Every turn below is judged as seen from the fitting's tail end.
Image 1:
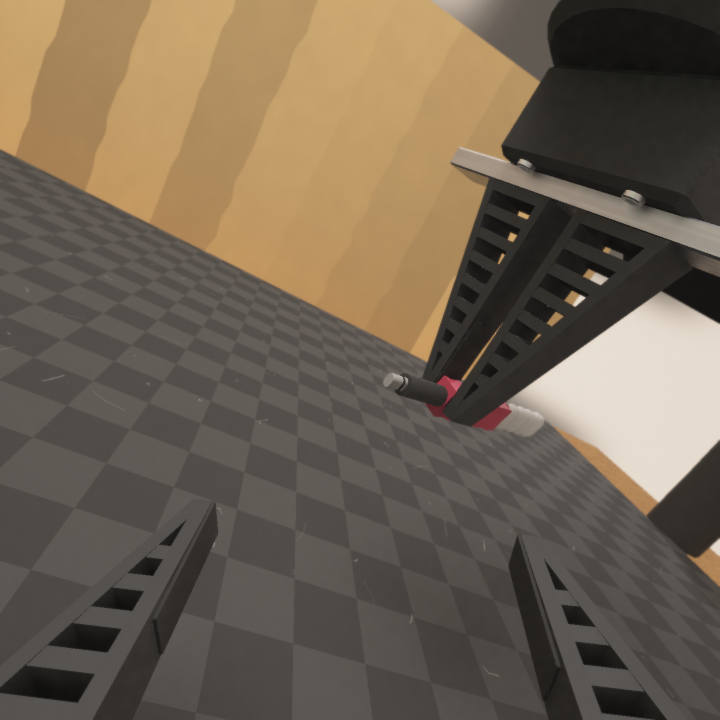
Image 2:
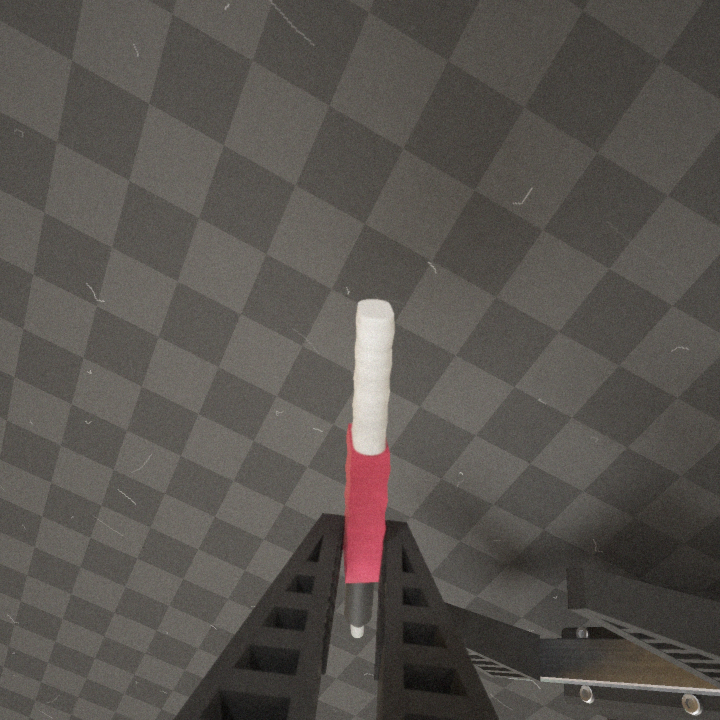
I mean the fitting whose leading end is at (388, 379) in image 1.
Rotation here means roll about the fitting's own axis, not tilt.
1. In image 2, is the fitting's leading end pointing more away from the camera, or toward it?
away
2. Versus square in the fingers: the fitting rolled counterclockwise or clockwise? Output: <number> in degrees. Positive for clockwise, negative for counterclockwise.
-9
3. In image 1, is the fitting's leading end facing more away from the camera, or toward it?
toward
